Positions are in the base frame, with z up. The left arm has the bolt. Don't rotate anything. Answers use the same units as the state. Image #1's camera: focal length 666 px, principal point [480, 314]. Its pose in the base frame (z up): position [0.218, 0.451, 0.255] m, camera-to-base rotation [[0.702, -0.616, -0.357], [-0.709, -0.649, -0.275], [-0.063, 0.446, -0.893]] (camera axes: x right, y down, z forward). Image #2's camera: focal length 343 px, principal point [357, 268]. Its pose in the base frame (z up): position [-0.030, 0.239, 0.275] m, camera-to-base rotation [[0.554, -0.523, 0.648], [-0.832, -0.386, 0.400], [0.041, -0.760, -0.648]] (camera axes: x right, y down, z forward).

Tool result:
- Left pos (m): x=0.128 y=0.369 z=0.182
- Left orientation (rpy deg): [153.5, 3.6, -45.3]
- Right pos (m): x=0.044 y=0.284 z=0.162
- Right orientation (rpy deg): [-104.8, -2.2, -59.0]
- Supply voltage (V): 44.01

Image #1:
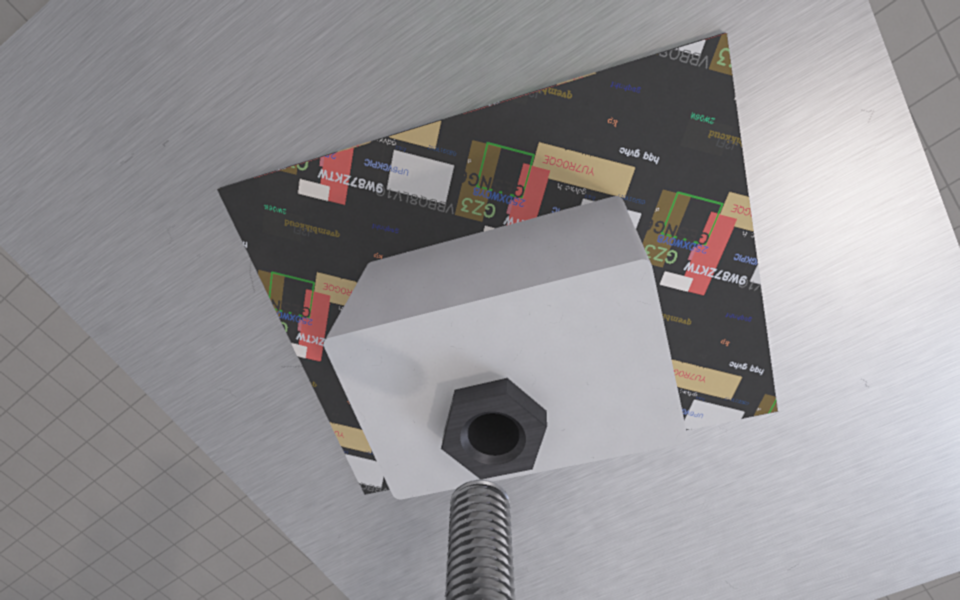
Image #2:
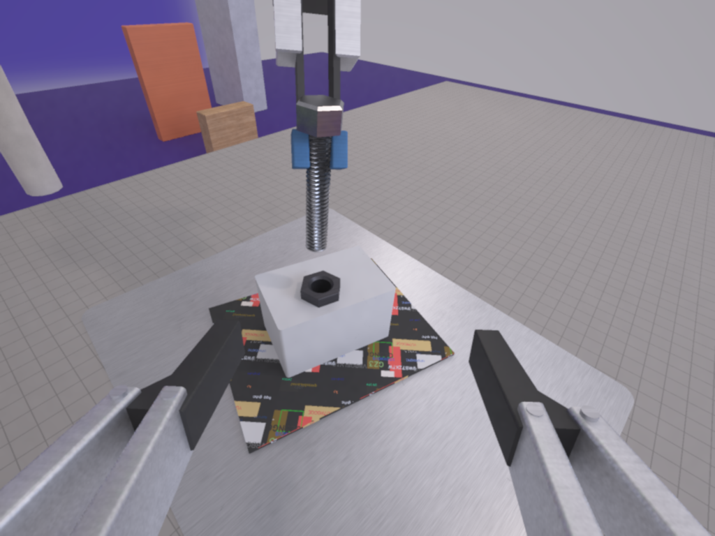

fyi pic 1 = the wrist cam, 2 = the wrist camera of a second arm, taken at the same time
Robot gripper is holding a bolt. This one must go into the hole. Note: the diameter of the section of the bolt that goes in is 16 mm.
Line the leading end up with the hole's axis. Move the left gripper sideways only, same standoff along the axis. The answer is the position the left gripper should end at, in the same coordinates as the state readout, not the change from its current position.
x=0.126 y=0.364 z=0.182
